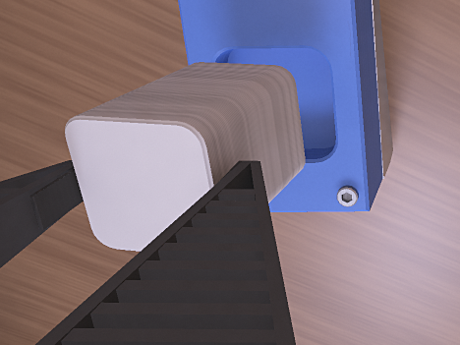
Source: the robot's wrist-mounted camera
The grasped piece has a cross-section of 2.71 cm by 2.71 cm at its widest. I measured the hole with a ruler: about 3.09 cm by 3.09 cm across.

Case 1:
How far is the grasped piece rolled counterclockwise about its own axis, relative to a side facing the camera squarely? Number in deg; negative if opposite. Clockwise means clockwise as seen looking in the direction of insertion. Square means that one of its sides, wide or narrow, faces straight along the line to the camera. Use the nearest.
-34
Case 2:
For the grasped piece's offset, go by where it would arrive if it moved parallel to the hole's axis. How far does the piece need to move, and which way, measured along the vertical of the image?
2.1 mm toward the bottom
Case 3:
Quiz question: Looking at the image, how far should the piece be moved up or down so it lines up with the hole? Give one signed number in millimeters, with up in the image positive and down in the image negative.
-2.1 mm
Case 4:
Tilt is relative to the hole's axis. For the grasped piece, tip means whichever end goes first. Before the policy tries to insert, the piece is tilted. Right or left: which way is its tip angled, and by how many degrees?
Right, 9 degrees
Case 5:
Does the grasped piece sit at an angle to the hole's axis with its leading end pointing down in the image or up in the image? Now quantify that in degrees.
up, 5°
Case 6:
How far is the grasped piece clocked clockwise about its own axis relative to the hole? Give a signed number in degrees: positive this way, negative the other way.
+1
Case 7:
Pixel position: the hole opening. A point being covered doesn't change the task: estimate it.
(274,106)
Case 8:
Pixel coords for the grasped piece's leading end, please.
(247,118)
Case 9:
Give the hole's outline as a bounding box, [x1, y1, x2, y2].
[209, 48, 337, 161]
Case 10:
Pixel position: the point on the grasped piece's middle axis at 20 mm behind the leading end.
(196,153)
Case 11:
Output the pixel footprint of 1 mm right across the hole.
3.7
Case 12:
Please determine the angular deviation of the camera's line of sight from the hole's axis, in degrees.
24°
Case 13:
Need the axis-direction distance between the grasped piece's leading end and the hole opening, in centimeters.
1.87 cm
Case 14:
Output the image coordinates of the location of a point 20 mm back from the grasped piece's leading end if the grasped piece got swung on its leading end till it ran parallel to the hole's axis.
(209,146)
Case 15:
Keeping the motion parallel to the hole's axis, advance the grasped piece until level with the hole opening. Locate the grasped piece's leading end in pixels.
(274,98)
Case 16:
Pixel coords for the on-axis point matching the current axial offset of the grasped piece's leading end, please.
(248,127)
